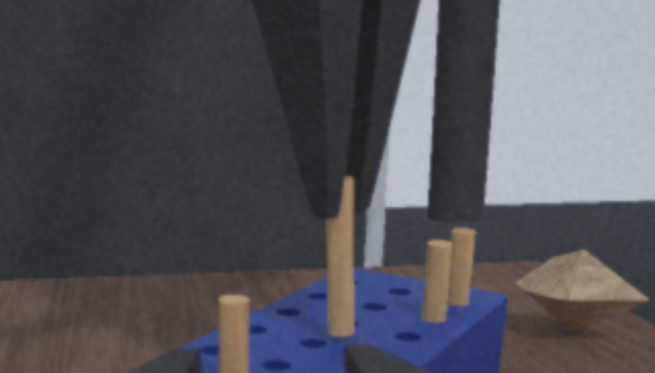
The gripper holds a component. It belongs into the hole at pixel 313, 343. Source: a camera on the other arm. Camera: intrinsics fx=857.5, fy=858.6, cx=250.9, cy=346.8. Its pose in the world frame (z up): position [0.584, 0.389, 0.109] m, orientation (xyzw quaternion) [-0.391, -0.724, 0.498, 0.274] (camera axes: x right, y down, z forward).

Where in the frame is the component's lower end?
(341, 332)

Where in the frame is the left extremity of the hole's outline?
(299, 342)

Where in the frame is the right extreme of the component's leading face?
(354, 332)

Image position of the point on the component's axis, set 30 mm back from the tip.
(339, 219)

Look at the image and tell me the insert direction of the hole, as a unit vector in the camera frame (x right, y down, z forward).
[-0.01, 0.94, 0.35]

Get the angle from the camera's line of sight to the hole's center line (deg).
70°

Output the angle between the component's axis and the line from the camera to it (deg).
74°

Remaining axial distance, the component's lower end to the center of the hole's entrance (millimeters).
2.5 mm

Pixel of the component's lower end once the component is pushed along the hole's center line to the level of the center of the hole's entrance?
(340, 341)

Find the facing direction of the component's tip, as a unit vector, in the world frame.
[0.03, 0.08, -1.00]

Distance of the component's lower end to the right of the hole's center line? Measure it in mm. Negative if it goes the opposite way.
7.2

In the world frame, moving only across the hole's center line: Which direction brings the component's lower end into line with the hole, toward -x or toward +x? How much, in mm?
+x, 5.2 mm

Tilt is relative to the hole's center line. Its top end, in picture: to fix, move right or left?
right

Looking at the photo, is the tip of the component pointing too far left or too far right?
It's pointing too far right.

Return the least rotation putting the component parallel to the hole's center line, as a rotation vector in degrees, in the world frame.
[-5, 2, 0]

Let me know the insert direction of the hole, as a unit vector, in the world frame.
[0.00, 0.00, -1.00]

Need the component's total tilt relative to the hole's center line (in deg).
5°
